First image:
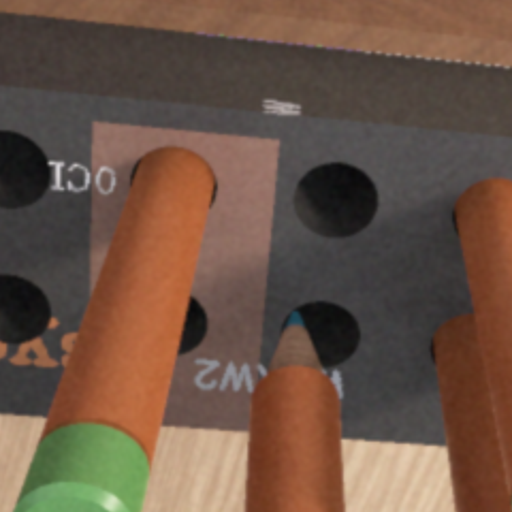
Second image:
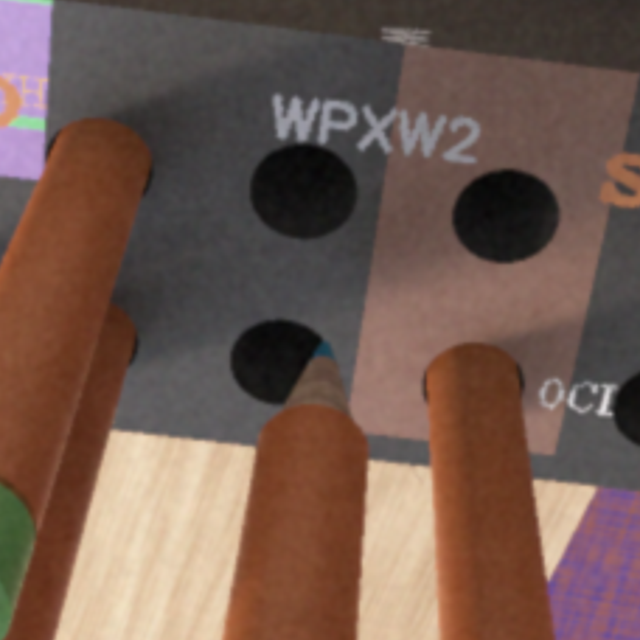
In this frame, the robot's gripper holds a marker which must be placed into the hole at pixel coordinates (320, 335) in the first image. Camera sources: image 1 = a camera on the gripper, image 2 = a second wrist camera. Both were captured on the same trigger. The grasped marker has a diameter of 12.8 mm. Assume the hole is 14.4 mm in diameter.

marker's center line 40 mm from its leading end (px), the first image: (294, 485)
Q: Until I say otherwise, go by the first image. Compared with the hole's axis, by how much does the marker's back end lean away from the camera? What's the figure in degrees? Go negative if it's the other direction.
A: 1
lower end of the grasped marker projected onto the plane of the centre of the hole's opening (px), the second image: (329, 283)
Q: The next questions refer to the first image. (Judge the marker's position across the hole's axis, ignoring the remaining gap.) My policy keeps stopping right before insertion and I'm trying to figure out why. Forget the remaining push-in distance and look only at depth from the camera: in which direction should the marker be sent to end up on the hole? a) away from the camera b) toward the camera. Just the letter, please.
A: a
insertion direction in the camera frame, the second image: [0.01, -0.40, 0.91]
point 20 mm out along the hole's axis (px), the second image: (295, 269)
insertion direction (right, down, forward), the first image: [-0.05, -0.45, 0.89]
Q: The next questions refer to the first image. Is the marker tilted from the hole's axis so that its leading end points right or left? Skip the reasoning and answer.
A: left
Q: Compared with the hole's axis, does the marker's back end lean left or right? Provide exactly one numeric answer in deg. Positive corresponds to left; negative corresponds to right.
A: -2
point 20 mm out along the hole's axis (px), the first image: (318, 403)
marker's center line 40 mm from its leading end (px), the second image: (300, 555)
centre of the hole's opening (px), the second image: (303, 192)
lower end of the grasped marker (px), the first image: (295, 315)
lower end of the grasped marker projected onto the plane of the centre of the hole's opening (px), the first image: (298, 268)
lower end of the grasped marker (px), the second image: (326, 345)
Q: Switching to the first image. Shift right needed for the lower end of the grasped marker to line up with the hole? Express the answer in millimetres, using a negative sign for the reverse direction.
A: 4
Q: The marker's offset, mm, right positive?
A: -4 mm
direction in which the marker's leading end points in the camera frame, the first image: [-0.08, -0.47, 0.88]
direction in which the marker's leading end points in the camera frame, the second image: [0.05, -0.38, 0.92]
